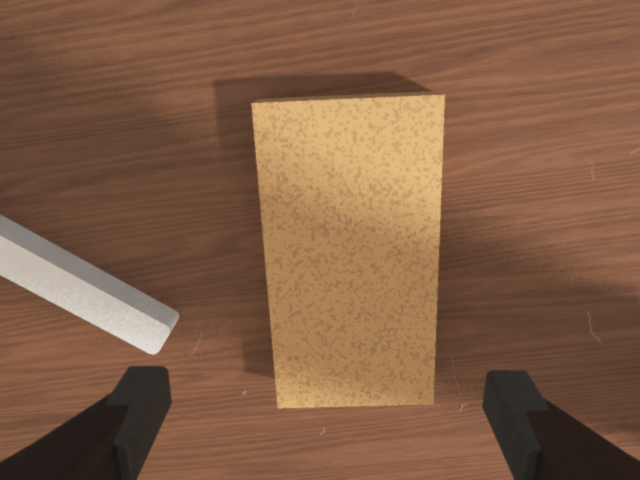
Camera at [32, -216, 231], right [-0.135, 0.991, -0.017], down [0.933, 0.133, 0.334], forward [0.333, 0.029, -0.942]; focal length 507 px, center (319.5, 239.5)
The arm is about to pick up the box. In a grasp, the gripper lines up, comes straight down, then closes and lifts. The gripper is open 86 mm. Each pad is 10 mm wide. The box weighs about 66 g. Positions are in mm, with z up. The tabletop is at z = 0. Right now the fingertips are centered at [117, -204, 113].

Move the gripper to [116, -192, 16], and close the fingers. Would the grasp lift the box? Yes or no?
Yes
